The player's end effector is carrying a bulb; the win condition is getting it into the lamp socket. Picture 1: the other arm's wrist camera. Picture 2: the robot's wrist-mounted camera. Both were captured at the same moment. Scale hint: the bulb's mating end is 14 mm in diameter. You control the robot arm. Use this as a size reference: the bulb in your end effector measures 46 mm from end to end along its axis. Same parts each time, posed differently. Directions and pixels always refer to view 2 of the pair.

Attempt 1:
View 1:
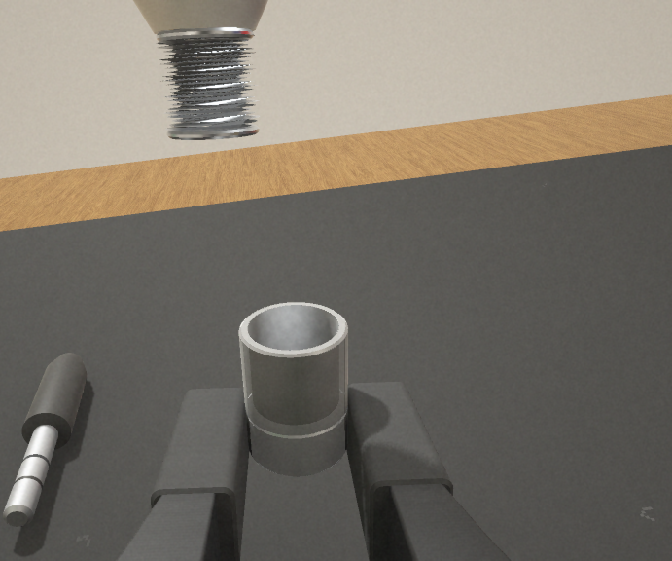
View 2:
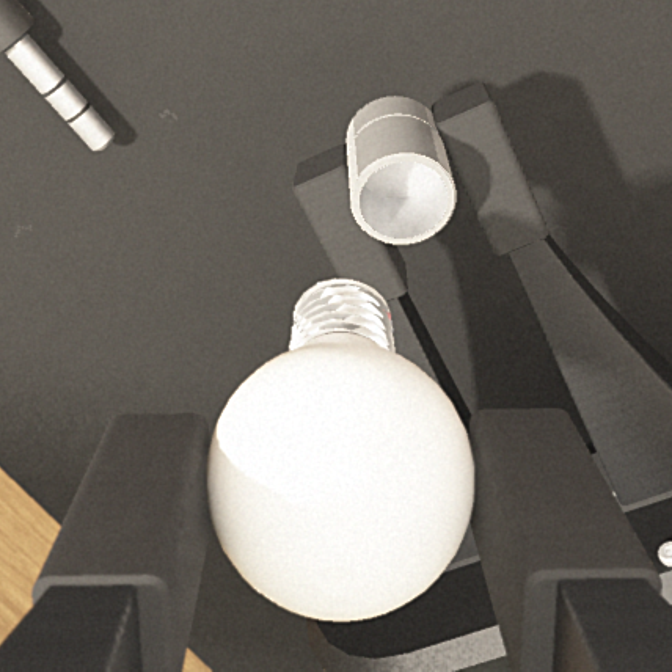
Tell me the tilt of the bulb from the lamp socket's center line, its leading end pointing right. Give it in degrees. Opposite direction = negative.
2
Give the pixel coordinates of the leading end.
(342,318)
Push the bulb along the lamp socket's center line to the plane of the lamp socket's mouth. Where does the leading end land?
(337,207)

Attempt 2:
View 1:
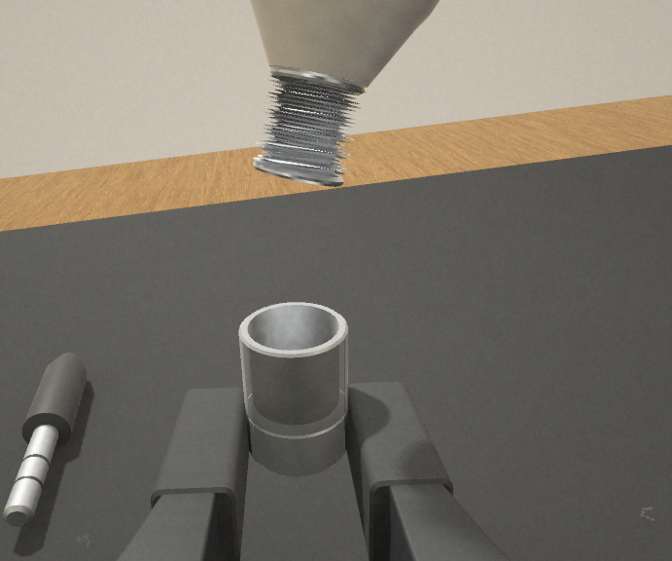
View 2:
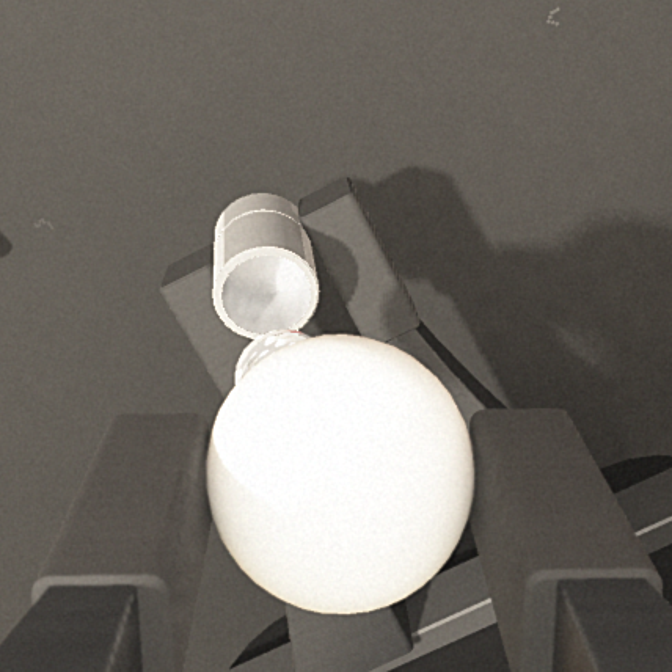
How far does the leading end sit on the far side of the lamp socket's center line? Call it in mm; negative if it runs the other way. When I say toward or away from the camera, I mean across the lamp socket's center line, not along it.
-0.7
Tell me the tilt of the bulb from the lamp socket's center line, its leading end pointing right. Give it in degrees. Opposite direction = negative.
-10
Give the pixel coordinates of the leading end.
(282,373)
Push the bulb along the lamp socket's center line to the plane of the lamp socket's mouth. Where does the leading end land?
(274,291)
